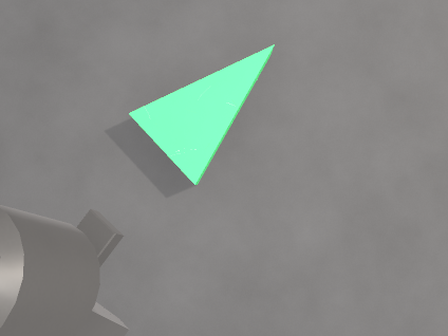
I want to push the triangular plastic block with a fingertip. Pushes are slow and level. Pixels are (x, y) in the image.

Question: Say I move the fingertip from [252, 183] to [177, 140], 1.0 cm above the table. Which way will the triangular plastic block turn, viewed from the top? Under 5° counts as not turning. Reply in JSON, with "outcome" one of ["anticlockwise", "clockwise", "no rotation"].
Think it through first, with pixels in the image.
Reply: In the image, it goes mostly left.
The center of mass is at [200, 117].
The push's line passes below the center of mass.
Pushing left, below the center of mass, turns it clockwise.
Answer: {"outcome": "clockwise"}
